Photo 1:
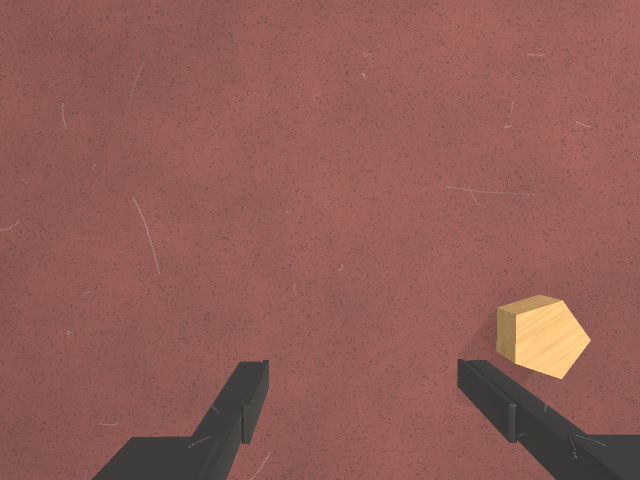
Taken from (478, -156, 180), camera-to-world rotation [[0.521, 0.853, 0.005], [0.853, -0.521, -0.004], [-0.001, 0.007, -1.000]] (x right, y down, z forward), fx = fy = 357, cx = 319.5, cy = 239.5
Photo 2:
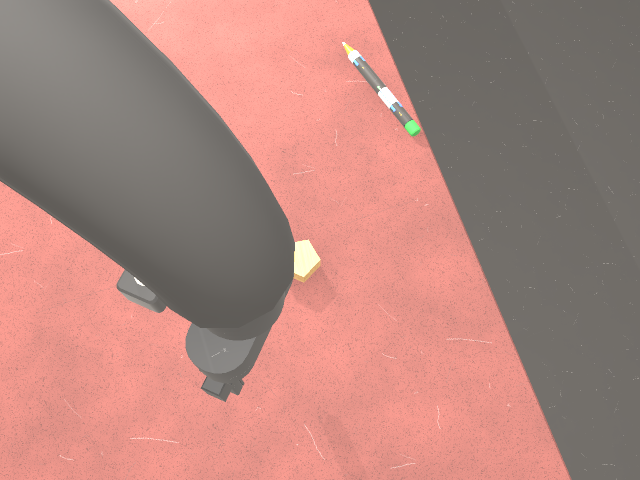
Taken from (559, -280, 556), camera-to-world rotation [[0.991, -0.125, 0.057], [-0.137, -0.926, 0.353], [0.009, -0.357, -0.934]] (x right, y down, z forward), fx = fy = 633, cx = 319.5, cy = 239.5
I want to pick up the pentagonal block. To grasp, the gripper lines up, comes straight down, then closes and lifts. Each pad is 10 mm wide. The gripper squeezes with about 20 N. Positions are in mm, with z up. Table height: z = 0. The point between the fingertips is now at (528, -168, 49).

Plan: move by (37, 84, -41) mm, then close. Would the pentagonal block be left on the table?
No.

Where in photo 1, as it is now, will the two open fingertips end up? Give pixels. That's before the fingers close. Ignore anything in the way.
(469, 315) and (613, 315)

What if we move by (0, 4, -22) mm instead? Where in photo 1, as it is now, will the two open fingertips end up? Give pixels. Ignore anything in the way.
(285, 348) and (445, 347)

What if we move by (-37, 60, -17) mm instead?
(353, 207) and (520, 206)

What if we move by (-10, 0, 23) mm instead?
(240, 373) and (468, 372)

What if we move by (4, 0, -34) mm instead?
(284, 353) and (433, 352)

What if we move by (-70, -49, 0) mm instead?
(55, 280) and (243, 279)

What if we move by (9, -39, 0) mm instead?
(192, 450) and (379, 449)

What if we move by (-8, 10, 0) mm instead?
(280, 339) and (468, 338)
